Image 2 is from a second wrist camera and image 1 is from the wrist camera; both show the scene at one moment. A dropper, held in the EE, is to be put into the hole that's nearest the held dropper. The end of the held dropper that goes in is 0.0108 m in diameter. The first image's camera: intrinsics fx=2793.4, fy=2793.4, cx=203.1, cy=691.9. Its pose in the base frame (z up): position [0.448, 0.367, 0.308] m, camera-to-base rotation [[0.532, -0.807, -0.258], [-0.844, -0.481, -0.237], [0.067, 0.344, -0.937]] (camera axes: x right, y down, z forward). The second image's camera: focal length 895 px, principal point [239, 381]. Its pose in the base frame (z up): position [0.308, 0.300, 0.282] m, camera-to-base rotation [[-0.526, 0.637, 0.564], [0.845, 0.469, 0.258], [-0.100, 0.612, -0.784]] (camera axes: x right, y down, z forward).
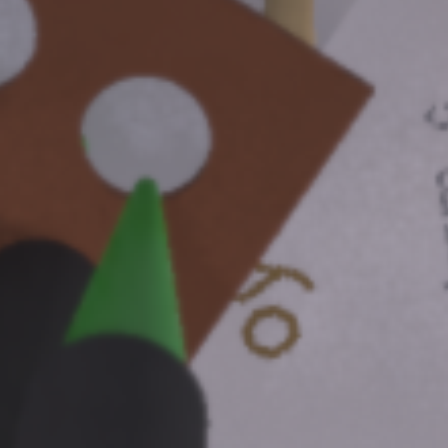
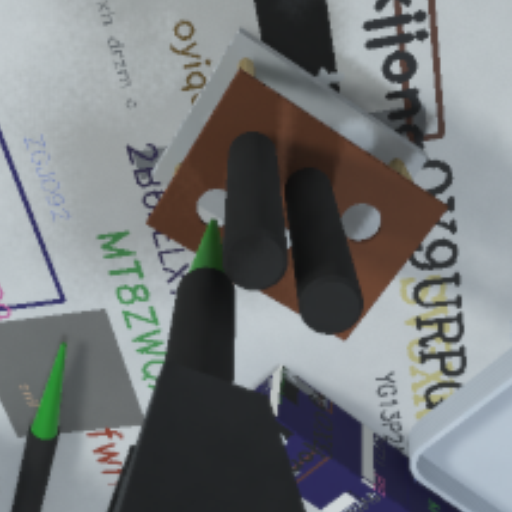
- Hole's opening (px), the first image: [145, 141]
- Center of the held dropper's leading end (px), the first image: [146, 189]
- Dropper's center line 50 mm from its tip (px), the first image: [114, 427]
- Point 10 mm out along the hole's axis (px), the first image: [139, 177]
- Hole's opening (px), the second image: [217, 209]
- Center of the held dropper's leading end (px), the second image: [213, 222]
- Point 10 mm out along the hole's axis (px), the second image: [216, 221]
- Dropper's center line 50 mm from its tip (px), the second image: [206, 297]
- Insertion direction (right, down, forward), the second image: [0.01, -0.49, 0.87]
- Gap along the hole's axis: 11.9 mm
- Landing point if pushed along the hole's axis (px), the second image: [215, 207]
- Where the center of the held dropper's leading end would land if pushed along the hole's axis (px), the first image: [152, 146]
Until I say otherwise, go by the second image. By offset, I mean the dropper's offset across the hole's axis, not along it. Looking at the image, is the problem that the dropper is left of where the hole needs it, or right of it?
It's left of it.
